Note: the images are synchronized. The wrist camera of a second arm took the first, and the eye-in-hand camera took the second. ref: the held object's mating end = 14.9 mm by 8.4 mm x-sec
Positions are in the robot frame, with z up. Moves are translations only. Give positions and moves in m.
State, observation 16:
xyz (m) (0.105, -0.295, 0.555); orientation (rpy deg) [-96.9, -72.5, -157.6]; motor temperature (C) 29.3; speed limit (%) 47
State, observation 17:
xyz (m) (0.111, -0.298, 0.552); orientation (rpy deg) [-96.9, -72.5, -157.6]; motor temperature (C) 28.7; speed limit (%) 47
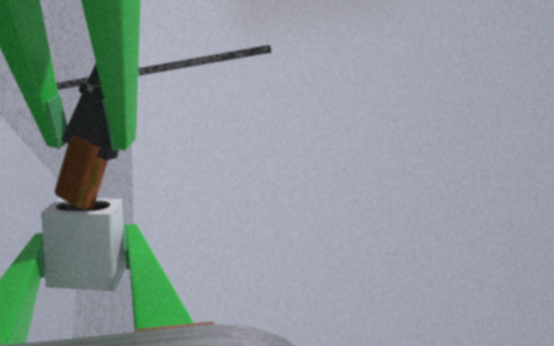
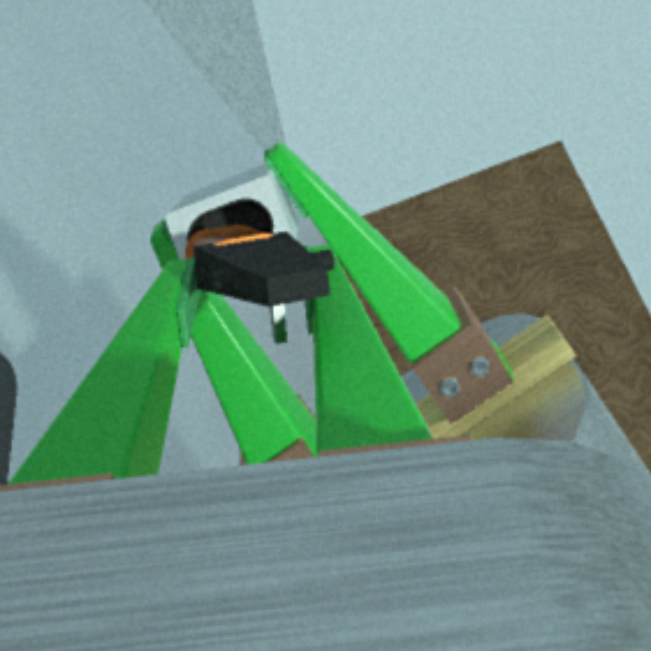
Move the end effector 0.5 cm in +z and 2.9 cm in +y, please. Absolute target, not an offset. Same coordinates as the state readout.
(0.111, -0.269, 0.557)

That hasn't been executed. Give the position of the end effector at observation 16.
(0.105, -0.295, 0.555)
